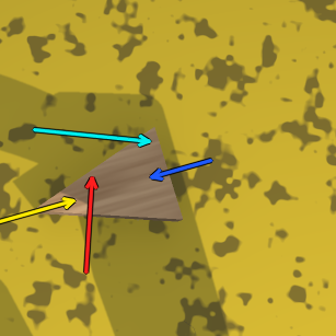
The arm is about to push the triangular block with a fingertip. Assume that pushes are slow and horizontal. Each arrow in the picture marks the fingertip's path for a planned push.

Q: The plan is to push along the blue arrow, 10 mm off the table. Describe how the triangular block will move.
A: It slides along with almost no turn.
